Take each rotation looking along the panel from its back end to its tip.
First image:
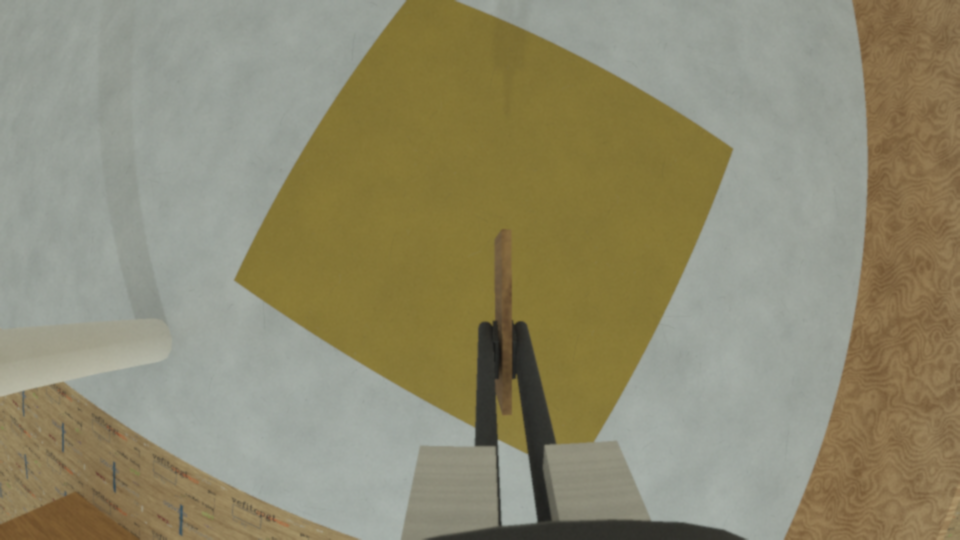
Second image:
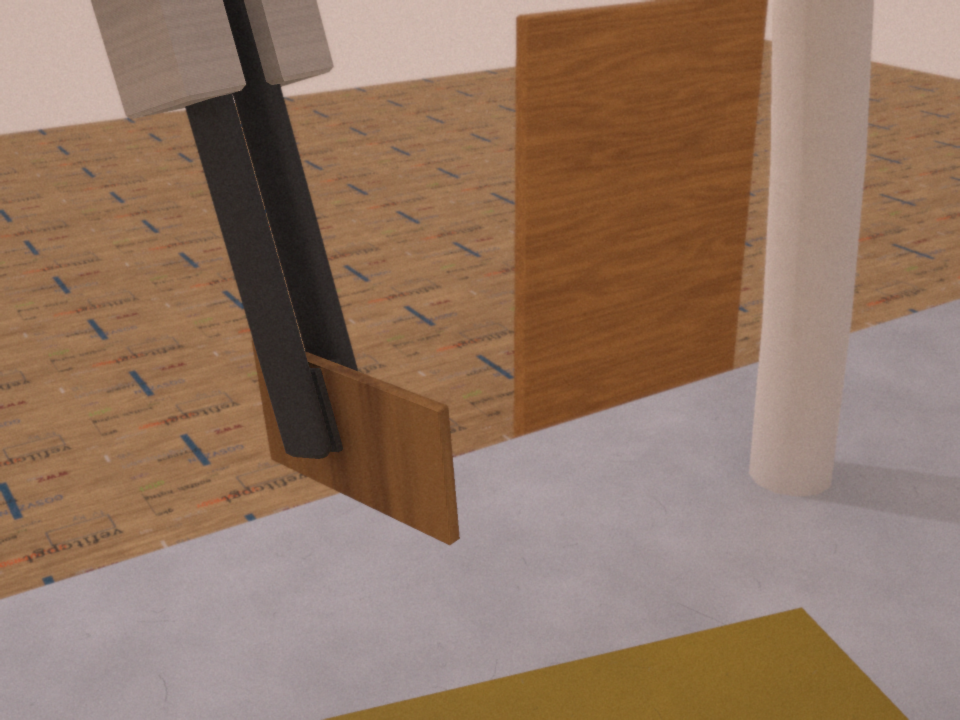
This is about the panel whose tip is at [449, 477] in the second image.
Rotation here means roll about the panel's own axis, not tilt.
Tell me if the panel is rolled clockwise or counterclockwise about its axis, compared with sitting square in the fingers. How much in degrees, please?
3° clockwise
